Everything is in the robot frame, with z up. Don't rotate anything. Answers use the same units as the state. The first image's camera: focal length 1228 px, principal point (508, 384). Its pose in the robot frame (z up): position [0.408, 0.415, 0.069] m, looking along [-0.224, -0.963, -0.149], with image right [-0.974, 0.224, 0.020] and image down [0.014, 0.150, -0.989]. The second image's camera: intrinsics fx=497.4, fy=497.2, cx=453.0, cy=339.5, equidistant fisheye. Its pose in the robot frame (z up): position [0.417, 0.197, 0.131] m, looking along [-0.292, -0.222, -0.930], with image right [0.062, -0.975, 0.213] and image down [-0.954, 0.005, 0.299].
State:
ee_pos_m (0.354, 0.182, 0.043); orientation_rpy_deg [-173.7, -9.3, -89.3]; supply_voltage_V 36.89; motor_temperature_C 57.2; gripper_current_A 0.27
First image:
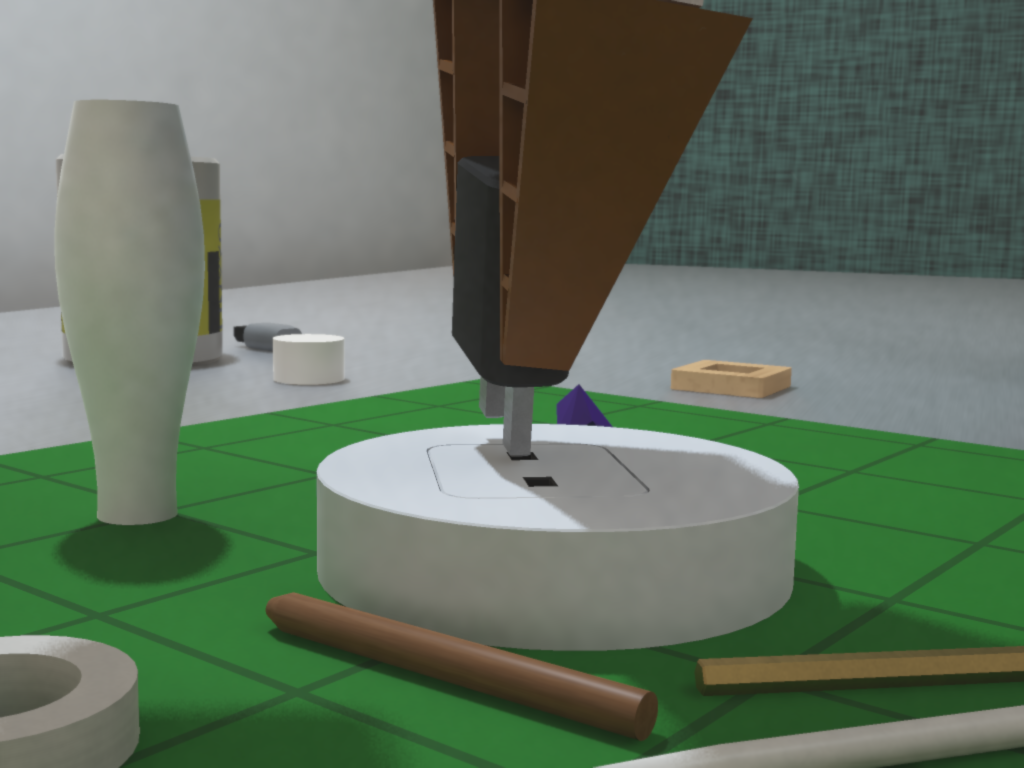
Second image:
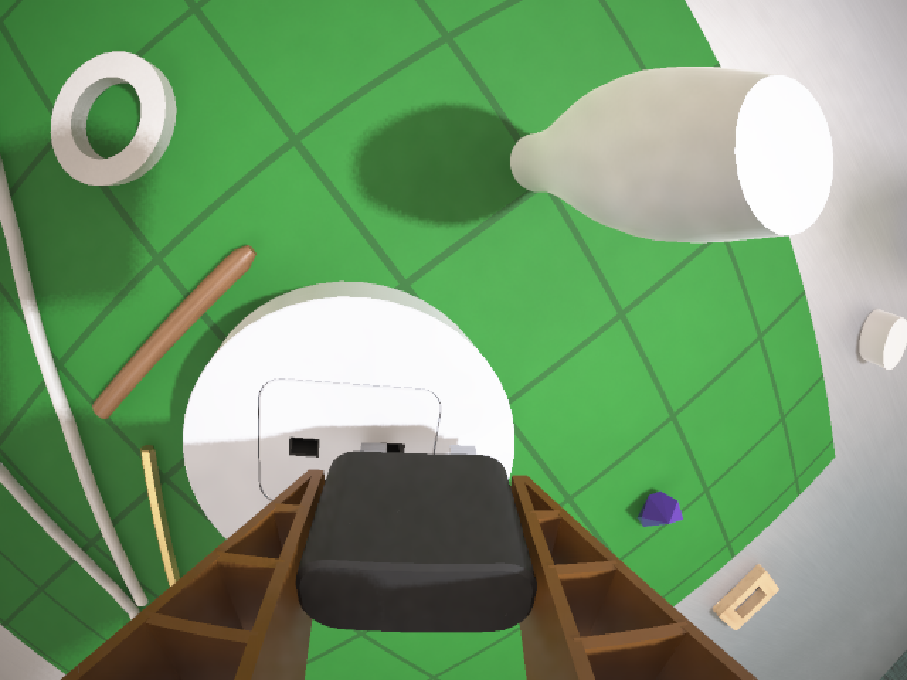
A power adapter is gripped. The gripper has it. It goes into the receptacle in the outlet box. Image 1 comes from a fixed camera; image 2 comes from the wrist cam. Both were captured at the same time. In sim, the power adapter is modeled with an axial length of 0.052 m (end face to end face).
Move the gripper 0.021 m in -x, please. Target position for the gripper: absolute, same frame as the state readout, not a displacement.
(0.333, 0.182, 0.043)
